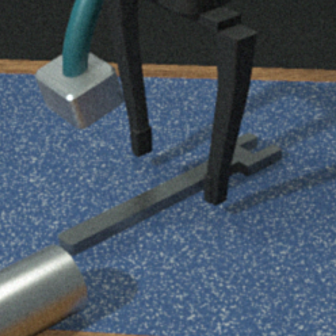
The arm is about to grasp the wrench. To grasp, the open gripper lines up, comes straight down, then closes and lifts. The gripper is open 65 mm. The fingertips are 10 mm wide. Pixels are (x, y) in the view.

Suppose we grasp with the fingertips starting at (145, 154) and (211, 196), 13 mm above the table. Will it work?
No
